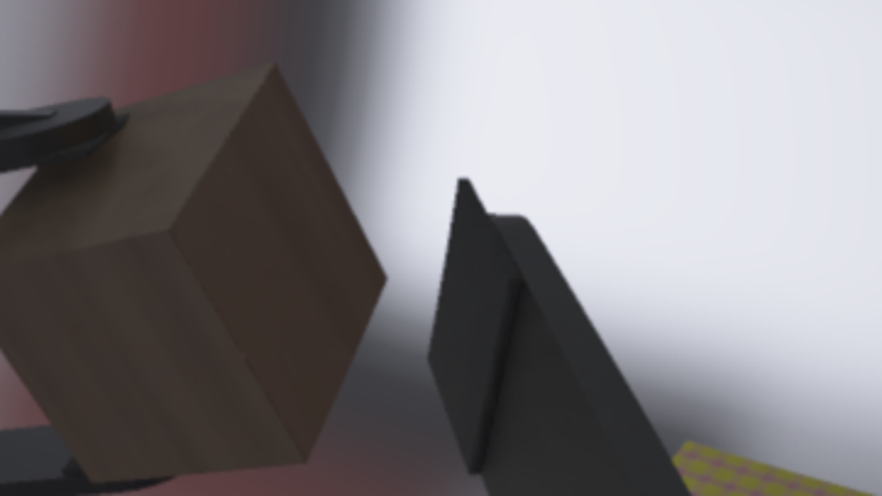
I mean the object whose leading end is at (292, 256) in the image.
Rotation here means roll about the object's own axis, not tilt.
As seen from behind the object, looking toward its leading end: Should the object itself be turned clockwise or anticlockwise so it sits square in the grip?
Anticlockwise
